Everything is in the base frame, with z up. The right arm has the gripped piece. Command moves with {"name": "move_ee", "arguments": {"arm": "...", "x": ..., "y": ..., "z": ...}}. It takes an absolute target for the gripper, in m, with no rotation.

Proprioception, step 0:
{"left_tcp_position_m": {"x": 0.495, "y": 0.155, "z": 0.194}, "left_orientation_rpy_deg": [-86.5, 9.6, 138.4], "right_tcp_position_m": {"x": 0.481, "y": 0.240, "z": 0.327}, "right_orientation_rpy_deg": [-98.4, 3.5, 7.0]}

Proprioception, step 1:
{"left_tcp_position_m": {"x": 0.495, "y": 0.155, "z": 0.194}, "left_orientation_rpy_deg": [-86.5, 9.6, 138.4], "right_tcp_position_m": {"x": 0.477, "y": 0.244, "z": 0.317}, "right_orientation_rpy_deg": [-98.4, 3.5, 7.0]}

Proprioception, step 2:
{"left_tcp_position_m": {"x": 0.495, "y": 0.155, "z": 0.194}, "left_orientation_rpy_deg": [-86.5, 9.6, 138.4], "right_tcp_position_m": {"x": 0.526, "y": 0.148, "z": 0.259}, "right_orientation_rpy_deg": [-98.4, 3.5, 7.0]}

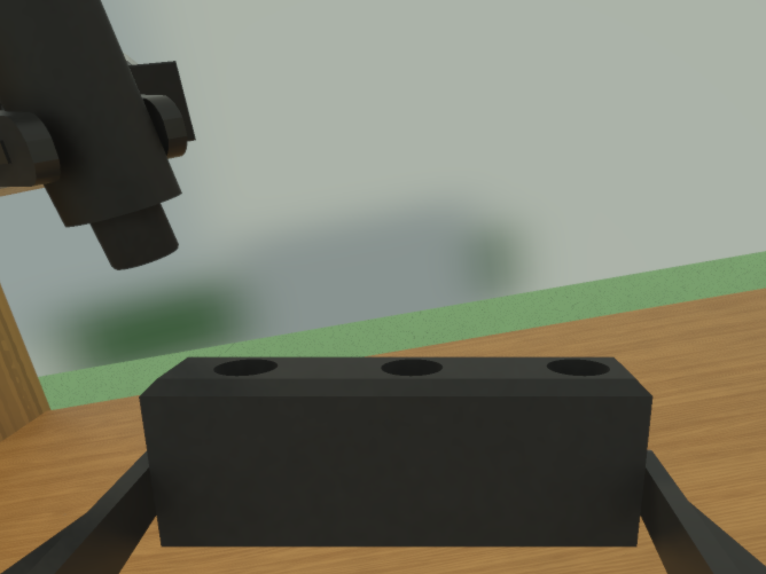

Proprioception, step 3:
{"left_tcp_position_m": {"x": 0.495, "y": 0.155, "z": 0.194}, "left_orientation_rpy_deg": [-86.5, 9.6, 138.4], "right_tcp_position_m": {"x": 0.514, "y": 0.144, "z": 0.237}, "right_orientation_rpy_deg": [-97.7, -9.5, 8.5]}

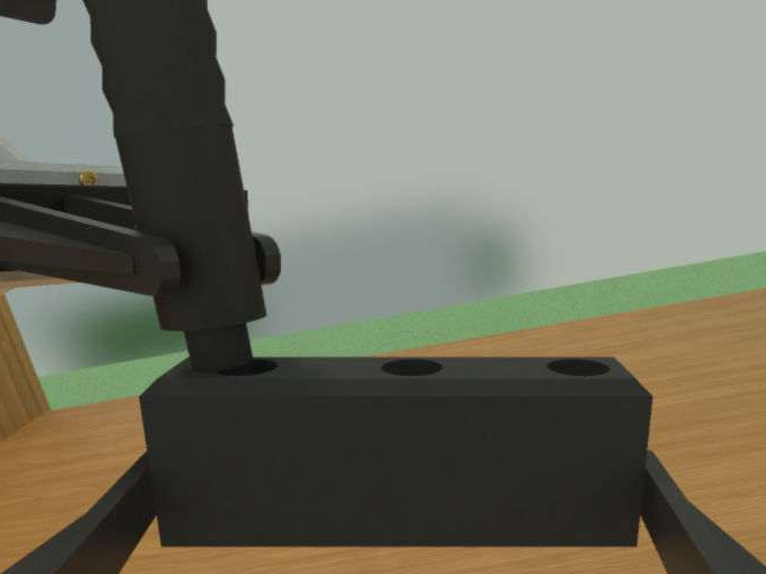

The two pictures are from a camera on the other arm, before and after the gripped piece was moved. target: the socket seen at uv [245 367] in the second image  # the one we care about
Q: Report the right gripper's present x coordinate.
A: 0.514 m

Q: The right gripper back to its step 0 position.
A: {"name": "move_ee", "arguments": {"arm": "right", "x": 0.481, "y": 0.240, "z": 0.327}}
